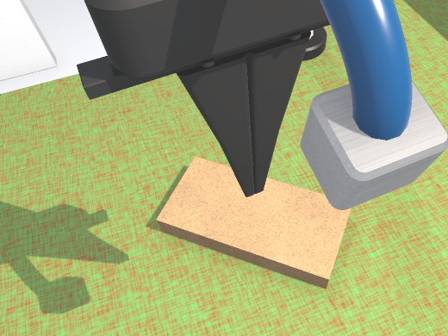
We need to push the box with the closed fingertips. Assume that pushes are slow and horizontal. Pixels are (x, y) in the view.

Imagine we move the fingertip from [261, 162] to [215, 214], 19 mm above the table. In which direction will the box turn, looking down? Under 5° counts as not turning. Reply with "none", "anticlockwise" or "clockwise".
anticlockwise
